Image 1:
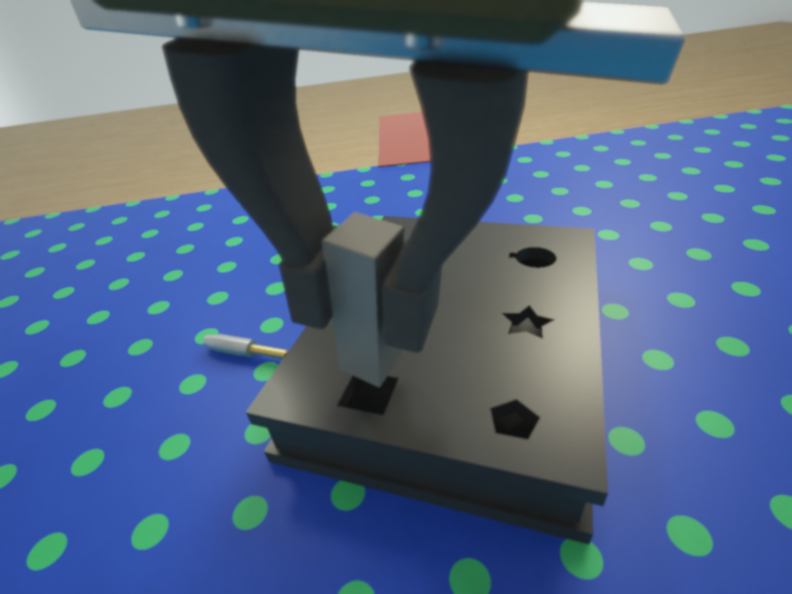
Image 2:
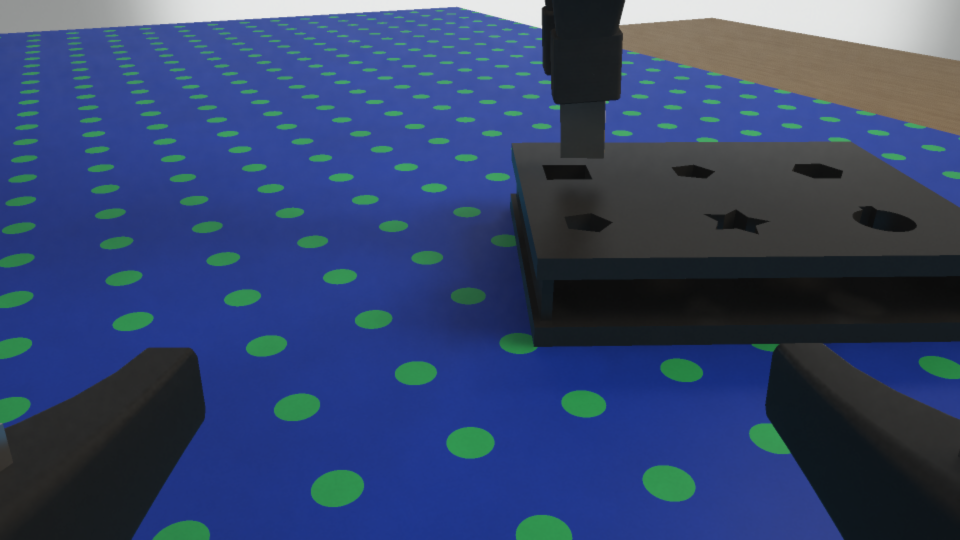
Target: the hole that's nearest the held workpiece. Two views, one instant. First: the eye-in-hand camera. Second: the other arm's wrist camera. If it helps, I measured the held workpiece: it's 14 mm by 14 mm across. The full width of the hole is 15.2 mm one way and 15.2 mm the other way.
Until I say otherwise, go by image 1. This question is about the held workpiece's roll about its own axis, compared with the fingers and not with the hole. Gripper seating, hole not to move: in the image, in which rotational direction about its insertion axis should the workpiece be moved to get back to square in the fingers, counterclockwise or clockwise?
Counterclockwise

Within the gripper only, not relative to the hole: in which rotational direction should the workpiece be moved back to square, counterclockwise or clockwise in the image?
Counterclockwise

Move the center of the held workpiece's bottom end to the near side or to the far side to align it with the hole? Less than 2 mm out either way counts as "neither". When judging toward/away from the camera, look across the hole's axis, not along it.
Near side

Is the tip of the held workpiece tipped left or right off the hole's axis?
Left

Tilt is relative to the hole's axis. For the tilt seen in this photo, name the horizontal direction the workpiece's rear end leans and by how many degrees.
Right, 4°

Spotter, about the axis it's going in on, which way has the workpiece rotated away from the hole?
Clockwise

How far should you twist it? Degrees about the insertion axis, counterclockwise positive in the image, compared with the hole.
+11

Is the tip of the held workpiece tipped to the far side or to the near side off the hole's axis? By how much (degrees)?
Far side, 7°

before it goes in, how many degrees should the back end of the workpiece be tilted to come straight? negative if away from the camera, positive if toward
-7°
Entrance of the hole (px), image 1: (368, 391)
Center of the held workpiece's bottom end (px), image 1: (371, 362)
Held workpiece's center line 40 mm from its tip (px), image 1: (365, 260)
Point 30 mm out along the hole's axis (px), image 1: (354, 317)
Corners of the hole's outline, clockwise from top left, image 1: (355, 370), (399, 377), (383, 415), (336, 405)
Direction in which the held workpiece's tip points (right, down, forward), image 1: [0.00, 0.72, 0.69]
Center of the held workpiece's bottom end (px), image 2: (583, 149)
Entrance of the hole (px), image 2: (566, 172)
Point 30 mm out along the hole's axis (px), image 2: (572, 82)
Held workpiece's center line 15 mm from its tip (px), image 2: (583, 106)
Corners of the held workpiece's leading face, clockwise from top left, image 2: (563, 140), (604, 140), (604, 158), (560, 158)
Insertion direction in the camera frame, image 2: [-0.01, 0.89, 0.45]
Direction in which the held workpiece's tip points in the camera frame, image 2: [0.07, 0.83, 0.56]
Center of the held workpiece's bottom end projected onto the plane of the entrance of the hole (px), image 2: (581, 172)
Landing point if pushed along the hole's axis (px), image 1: (374, 379)
